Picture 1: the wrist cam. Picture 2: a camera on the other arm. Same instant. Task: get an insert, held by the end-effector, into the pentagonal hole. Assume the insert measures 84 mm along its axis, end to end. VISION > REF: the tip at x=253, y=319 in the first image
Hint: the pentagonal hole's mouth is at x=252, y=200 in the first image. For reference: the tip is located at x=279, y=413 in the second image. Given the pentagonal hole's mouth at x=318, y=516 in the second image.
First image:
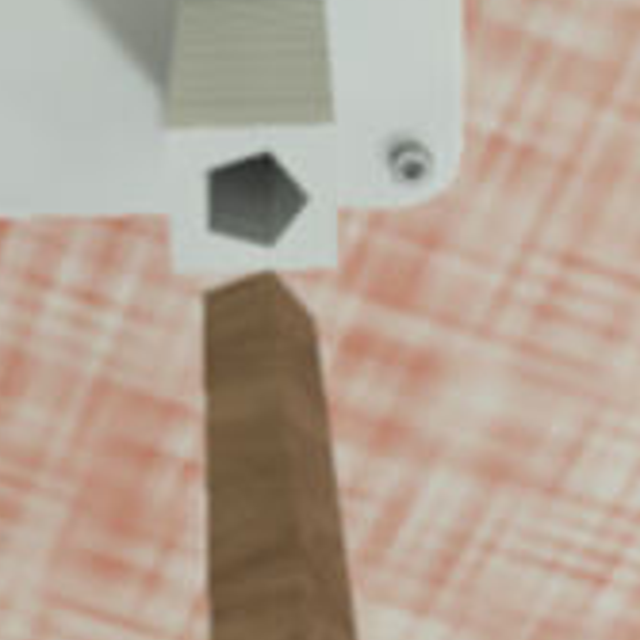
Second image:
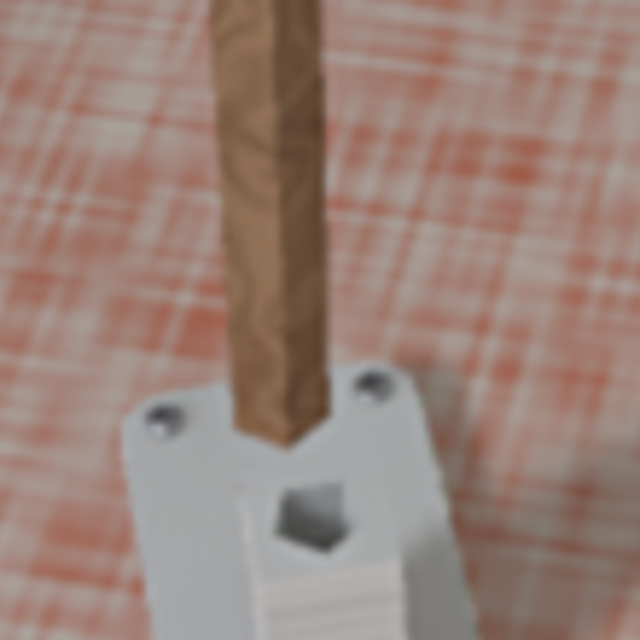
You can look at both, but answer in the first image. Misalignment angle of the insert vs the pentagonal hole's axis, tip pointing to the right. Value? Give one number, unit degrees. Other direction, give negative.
-2.4
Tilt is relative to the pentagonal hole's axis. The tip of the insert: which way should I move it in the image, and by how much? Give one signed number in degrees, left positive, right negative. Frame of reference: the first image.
-2.4°
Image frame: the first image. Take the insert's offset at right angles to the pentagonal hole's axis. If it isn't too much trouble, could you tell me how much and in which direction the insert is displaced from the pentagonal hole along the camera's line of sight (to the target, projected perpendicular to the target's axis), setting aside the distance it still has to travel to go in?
3 mm away from the camera
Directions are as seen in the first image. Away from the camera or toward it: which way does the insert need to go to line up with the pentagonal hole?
toward
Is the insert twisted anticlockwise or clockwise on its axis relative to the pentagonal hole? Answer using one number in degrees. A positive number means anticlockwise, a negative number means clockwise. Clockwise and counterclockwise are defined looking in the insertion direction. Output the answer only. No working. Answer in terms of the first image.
0.0
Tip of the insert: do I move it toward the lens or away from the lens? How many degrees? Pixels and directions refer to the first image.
Toward the lens, 2.1°
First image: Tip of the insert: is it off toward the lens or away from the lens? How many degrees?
Away from the lens, 2.1°
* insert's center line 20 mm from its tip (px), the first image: x=262, y=444
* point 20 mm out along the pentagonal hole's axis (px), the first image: x=250, y=309
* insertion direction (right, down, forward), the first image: [0.07, -0.33, 0.94]
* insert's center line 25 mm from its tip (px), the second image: x=272, y=237
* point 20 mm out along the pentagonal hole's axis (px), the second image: x=307, y=382
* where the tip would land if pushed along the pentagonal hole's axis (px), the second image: x=290, y=521
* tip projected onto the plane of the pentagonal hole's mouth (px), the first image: x=254, y=229
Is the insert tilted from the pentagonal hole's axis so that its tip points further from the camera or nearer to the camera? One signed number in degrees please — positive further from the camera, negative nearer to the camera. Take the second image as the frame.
2.3
